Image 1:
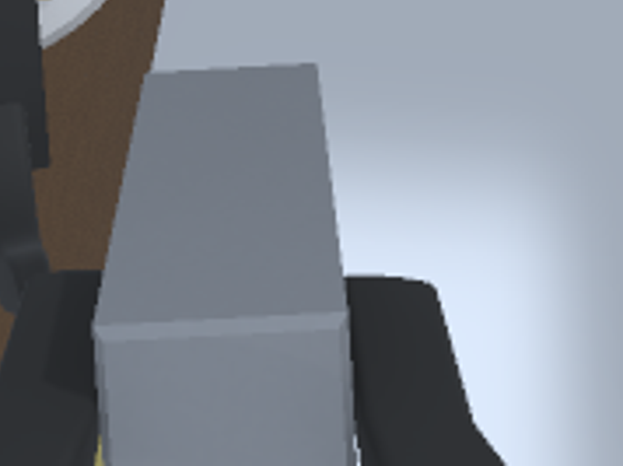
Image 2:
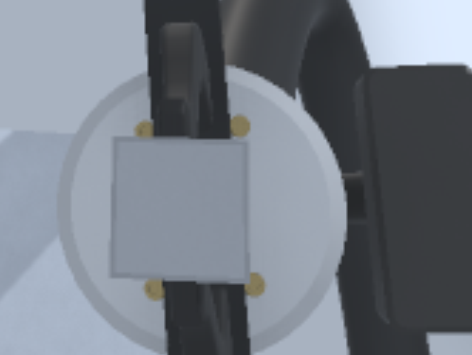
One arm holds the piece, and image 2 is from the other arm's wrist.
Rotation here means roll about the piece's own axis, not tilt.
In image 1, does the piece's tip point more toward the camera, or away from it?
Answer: Away

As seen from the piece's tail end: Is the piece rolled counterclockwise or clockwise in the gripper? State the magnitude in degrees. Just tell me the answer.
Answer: Counterclockwise, 5°
